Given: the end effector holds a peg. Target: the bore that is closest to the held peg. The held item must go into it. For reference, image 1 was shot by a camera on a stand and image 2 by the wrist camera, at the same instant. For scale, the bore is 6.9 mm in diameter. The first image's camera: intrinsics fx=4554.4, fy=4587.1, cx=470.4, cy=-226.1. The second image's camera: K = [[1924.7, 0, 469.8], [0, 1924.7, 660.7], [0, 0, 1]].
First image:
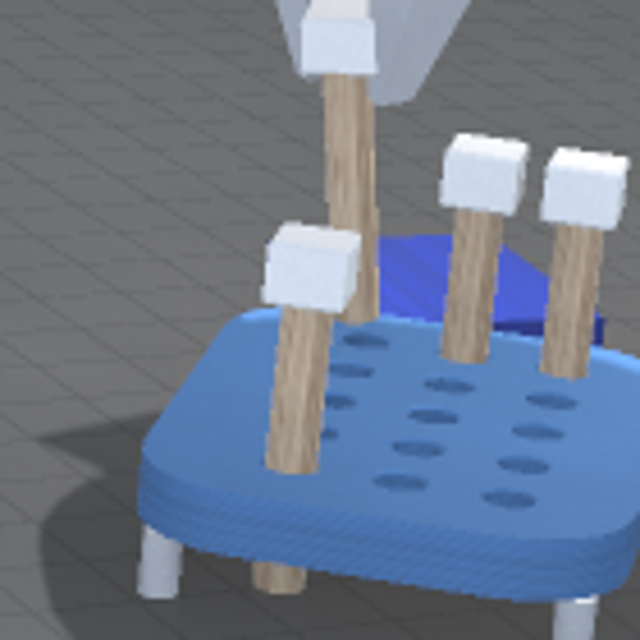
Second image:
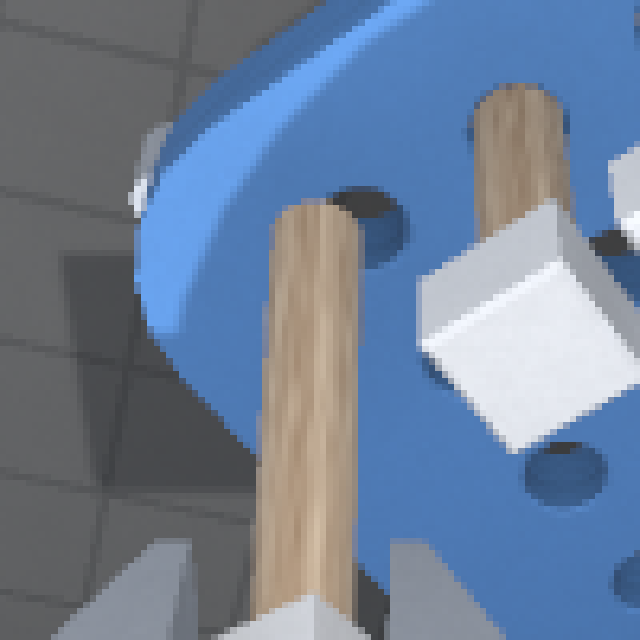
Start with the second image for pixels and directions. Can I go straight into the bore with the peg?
No. Swing the peg's tail end 11.8° towards the camera, pivoting on its tip. Move the peg 3.3 mm right and 0.8 mm away from the camera. Then guide it straight in.
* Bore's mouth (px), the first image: (364, 339)
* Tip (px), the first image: (356, 313)
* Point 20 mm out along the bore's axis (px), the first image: (379, 200)
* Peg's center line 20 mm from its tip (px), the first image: (351, 181)
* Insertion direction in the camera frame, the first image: [-0.11, 0.98, 0.18]
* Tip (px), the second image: (316, 236)
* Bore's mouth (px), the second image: (361, 231)
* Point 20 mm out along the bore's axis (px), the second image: (354, 385)
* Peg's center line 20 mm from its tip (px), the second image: (308, 441)
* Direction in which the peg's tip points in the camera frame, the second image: [-0.02, -0.81, 0.58]
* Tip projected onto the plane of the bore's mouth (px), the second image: (318, 218)
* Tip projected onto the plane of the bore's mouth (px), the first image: (354, 332)
